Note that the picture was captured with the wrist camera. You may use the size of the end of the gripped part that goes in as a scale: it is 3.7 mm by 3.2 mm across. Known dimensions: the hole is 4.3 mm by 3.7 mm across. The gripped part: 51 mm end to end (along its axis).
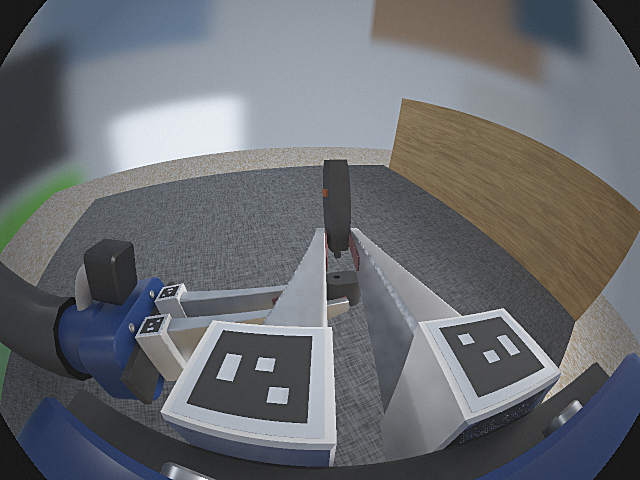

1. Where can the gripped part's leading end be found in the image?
(337, 257)
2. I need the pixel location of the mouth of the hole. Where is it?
(336, 277)
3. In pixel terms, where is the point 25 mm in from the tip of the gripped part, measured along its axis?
(336, 211)
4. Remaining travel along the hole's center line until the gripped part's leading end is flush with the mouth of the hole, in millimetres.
12.1 mm
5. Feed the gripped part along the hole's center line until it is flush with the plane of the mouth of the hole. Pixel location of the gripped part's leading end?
(337, 276)
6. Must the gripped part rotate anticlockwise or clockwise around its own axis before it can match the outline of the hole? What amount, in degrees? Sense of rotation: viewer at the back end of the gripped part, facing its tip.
Can't tell exactly from this view: probably between 24.0 degrees clockwise and 43.0 degrees anticlockwise. A closer look or another angle would help.
